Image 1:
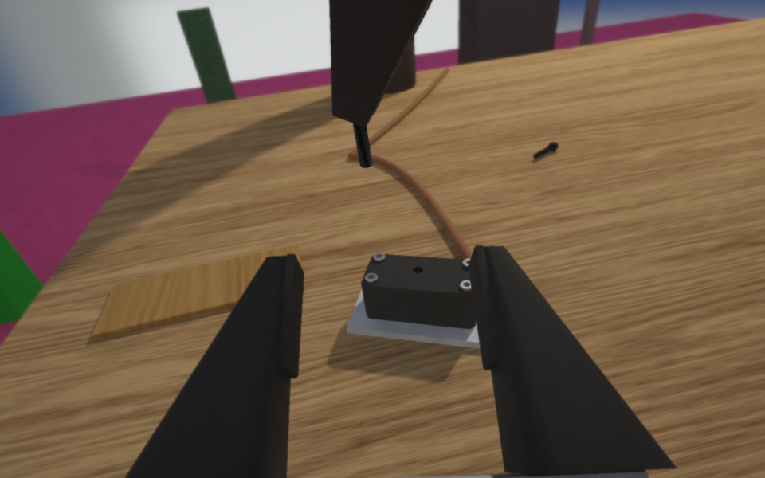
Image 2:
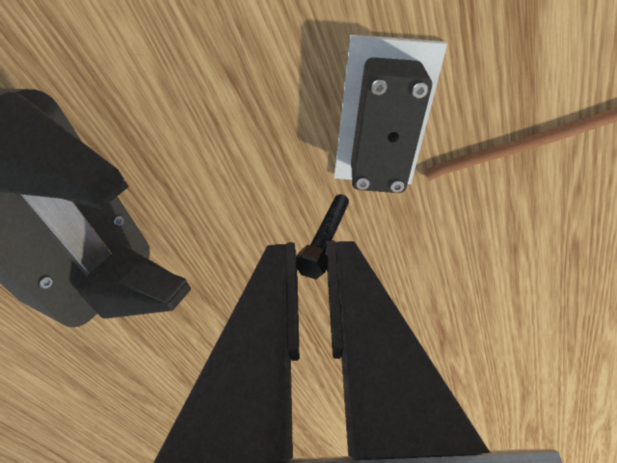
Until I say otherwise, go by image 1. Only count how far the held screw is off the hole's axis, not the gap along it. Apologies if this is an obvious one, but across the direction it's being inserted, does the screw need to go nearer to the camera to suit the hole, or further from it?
further
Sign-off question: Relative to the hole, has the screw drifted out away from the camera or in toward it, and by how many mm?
In toward the camera, 23 mm
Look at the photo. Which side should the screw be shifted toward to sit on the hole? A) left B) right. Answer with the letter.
B
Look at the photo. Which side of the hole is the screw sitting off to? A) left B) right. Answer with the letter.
A
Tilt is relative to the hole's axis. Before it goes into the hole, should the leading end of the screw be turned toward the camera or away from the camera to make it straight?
toward
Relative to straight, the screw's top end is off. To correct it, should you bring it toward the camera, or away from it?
away
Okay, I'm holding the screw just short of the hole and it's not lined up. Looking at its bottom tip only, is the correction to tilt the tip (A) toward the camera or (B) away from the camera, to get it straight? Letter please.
A
